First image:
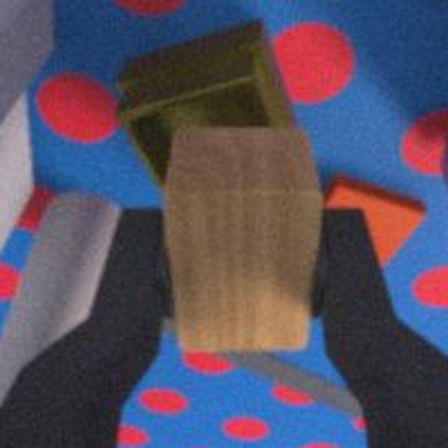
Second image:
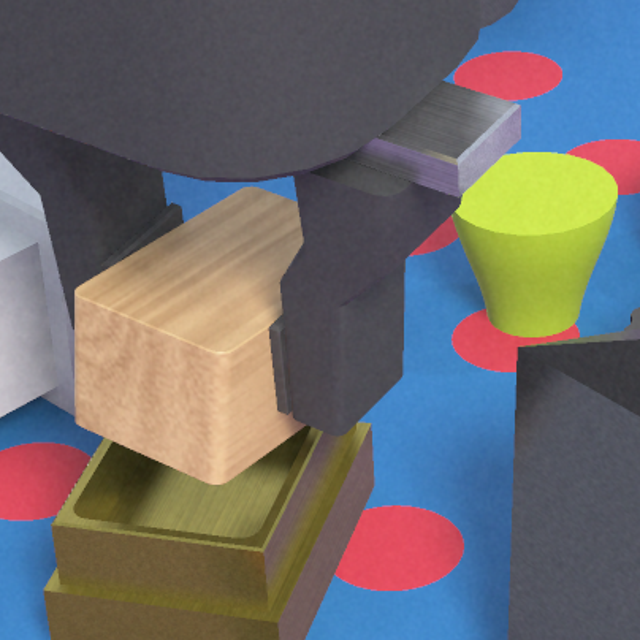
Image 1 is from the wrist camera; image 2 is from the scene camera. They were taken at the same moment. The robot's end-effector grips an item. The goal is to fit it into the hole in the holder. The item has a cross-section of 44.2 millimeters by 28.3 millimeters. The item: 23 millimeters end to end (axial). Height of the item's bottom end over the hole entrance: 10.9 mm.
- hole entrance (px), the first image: (220,178)
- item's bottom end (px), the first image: (241,209)
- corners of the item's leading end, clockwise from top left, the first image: (173,127), (308,126), (296,275), (185,277)
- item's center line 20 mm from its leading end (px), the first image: (242,272)
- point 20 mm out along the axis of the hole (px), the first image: (212,237)
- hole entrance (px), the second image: (206,442)
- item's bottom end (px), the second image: (232,394)
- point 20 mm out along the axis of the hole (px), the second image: (196,335)
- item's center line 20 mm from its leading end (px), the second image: (236,280)
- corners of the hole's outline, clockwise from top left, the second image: (164,355), (338,373), (254,540), (67,516)
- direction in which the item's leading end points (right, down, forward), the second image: [-0.02, 0.81, 0.59]
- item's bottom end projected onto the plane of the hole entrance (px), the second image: (237,452)
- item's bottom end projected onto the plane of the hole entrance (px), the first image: (243,178)
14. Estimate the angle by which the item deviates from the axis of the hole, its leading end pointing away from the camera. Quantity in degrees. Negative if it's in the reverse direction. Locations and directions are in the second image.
-1
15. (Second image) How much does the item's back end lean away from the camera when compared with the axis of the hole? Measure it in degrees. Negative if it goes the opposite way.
+1
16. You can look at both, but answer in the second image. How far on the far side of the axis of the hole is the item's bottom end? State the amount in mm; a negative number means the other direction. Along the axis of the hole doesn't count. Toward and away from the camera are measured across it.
-3.5
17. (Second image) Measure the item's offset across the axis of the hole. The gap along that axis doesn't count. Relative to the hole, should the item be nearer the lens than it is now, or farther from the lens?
Farther
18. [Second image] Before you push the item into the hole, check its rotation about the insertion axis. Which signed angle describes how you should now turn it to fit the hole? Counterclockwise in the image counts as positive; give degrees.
+19°
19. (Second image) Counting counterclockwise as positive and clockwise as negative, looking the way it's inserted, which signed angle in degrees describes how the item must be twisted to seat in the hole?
19°
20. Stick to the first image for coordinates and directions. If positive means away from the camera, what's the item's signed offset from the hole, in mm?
-0.9 mm
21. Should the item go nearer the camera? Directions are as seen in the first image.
No
